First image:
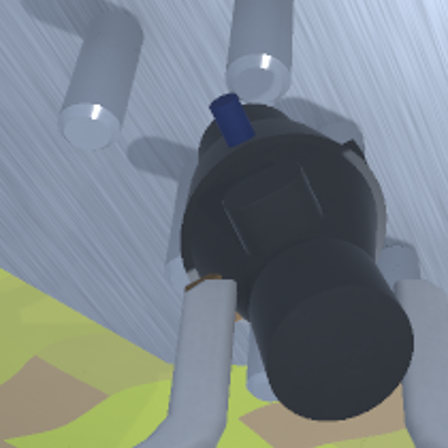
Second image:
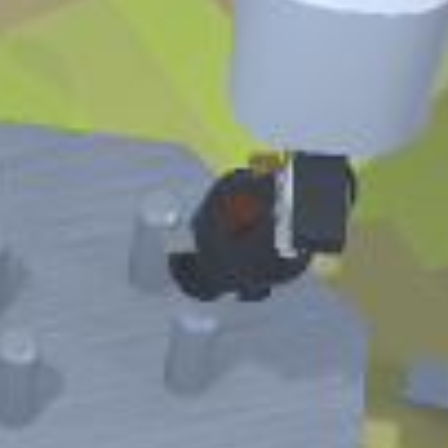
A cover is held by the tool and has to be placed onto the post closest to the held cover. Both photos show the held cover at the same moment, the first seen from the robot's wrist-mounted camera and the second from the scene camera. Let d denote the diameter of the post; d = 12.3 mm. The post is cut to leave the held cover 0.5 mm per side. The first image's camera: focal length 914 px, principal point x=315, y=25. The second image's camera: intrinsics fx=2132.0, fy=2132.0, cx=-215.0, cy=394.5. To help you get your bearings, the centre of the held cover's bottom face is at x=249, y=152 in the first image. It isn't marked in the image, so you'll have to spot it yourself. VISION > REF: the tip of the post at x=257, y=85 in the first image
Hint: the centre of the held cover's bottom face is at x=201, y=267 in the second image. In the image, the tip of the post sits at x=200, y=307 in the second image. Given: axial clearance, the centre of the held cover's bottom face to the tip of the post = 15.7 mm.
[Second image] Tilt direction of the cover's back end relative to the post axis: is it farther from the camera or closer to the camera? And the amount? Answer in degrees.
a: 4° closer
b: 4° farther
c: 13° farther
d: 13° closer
d
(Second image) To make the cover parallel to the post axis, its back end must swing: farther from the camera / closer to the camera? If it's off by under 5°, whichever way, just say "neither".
Farther
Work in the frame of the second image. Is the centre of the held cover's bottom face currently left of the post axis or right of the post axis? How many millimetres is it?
1.6 mm left
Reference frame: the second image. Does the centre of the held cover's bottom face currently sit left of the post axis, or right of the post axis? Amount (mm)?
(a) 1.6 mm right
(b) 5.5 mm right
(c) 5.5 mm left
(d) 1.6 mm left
d
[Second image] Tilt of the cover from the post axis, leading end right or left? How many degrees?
23° left
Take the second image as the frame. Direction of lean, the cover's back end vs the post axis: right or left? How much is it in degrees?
23° right
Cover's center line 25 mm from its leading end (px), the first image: x=279, y=216
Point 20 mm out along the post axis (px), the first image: x=251, y=164
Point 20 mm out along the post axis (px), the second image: x=209, y=259
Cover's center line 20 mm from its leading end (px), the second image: x=239, y=240
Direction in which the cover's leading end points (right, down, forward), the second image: [-0.28, 0.27, 0.92]
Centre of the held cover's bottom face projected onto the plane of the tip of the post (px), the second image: x=194, y=304
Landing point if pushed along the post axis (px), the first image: x=254, y=92
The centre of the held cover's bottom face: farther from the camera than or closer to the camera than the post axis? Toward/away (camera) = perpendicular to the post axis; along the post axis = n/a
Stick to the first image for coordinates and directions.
Farther
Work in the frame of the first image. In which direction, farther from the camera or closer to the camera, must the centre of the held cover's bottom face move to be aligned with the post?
Closer
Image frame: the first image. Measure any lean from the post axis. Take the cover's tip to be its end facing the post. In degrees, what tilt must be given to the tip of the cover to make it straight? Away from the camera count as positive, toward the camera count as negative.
-23°
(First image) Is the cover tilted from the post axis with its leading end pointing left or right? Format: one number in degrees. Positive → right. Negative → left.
-12
